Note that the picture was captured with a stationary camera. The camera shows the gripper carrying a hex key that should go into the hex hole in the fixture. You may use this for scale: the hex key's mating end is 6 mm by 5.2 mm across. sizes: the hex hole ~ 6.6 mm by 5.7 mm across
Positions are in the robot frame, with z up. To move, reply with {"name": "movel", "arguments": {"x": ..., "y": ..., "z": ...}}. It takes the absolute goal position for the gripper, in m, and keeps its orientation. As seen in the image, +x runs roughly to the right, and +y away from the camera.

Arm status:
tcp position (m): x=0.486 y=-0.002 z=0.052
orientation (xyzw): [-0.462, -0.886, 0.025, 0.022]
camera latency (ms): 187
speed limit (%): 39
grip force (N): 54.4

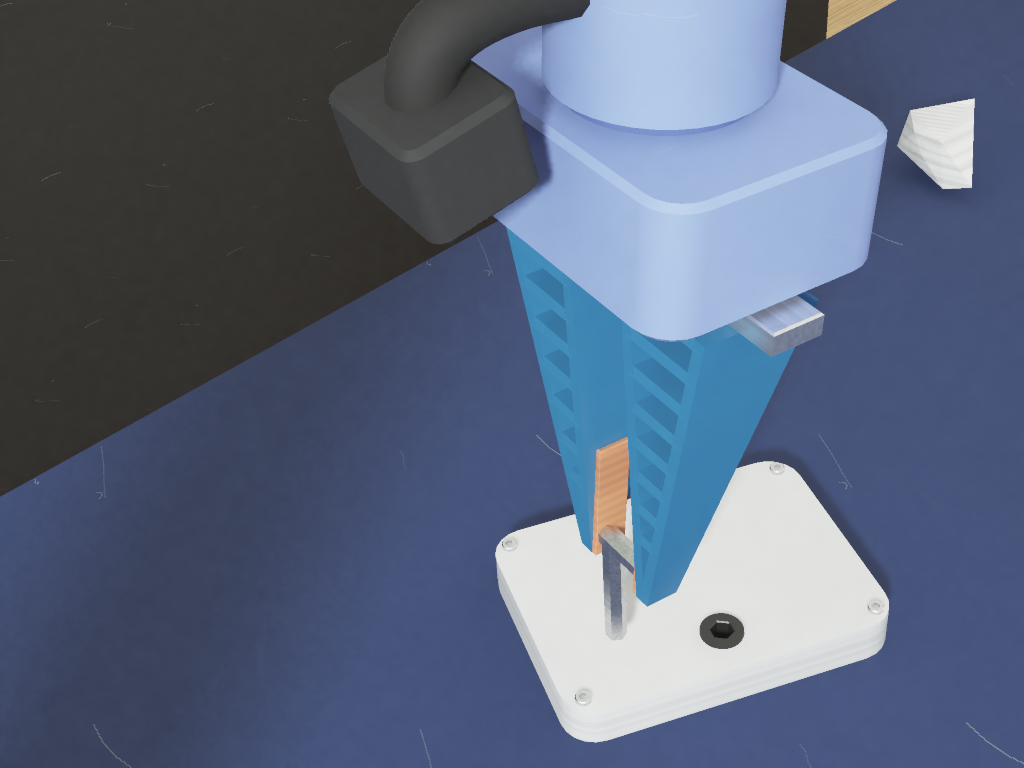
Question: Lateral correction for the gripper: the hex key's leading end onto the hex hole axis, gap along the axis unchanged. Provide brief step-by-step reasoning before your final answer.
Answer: Now at x=0.486 y=-0.002 z=0.052
Move by x=0.030 y=0.008 z=0.000
x: 0.486 + 0.030 = 0.516
y: -0.002 + 0.008 = 0.006
z: 0.052 + 0.000 = 0.052
Answer: {"name": "movel", "arguments": {"x": 0.516, "y": 0.006, "z": 0.052}}
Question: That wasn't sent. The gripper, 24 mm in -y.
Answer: {"name": "movel", "arguments": {"x": 0.486, "y": -0.026, "z": 0.052}}
